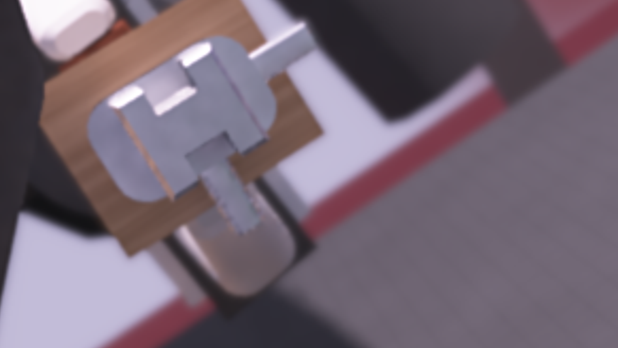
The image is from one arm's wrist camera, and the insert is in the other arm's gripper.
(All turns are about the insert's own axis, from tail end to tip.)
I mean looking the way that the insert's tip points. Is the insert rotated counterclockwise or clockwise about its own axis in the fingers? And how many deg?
6° counterclockwise
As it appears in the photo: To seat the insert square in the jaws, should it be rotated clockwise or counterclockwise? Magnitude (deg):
6° counterclockwise
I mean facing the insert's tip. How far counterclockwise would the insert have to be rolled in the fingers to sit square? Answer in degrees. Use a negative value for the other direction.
6
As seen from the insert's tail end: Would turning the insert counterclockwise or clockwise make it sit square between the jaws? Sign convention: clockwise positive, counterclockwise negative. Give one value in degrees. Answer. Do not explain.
6
